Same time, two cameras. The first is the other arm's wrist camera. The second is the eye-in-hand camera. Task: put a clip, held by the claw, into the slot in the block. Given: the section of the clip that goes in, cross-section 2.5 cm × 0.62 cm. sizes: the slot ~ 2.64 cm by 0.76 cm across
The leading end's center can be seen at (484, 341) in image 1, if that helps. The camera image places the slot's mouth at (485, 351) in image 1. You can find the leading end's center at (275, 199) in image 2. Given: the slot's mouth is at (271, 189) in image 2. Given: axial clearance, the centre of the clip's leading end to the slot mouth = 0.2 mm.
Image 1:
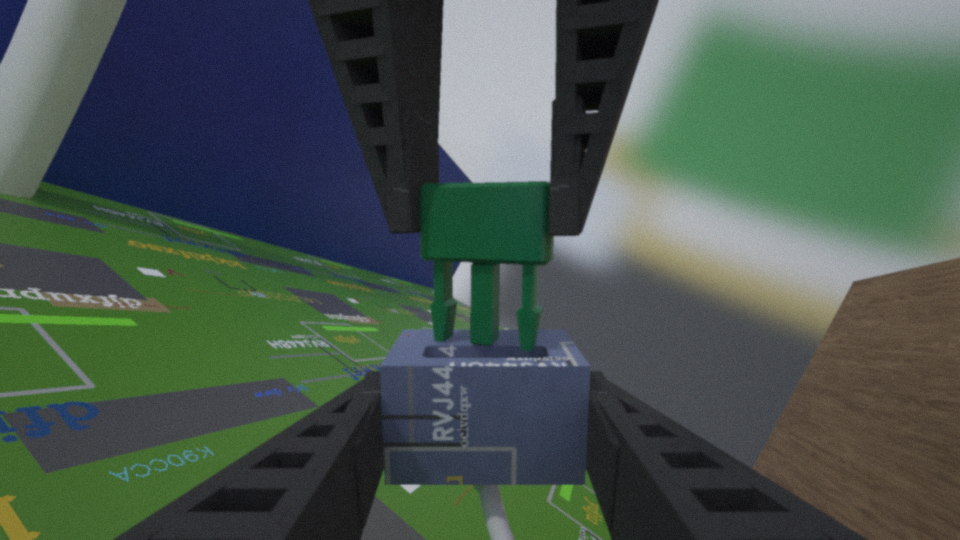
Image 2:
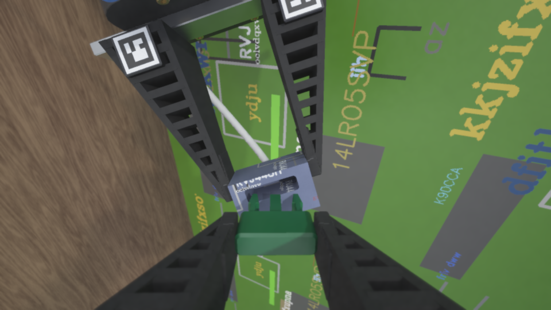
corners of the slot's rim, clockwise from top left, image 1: (425, 345), (544, 345), (550, 357), (421, 357)
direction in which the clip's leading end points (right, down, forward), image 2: [-0.01, -0.27, 0.96]
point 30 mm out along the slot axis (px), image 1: (485, 208)

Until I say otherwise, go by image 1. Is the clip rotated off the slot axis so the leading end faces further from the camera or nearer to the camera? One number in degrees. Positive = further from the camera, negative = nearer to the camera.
-2

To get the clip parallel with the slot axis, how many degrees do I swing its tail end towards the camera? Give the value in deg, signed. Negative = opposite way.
2
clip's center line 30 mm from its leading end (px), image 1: (486, 208)
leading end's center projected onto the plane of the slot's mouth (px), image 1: (484, 343)
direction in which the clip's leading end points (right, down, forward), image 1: [-0.01, 0.99, 0.12]
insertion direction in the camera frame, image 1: [0.00, 0.99, 0.15]

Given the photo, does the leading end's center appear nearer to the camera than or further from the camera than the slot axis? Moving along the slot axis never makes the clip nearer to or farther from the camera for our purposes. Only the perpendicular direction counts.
further

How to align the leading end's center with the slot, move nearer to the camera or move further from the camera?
nearer

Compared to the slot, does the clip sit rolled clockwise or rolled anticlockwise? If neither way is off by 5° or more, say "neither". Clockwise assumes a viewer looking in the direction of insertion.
clockwise
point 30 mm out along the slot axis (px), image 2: (271, 221)
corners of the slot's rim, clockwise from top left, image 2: (243, 190), (295, 174), (299, 188), (248, 203)
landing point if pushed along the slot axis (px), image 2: (275, 199)

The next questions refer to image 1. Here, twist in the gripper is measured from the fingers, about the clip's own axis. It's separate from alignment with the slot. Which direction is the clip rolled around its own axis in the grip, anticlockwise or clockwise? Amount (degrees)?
0°
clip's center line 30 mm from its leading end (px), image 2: (276, 237)
